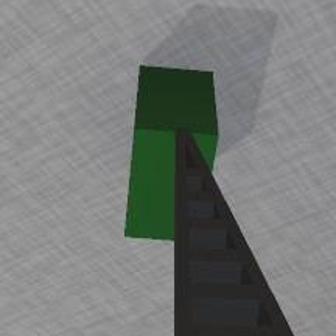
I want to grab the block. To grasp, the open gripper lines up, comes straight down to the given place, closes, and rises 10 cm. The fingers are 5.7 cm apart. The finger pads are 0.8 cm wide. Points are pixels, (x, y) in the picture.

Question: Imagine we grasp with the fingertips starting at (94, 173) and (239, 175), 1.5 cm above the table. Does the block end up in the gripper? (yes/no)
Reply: yes
